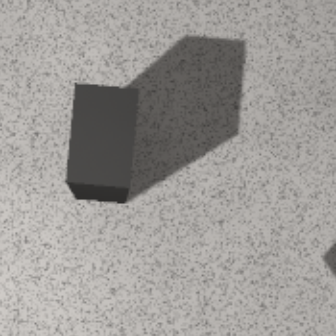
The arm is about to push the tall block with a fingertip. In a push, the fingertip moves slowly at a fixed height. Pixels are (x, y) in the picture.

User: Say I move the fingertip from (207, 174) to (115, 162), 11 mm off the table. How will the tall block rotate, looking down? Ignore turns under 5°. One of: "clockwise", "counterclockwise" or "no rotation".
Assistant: no rotation
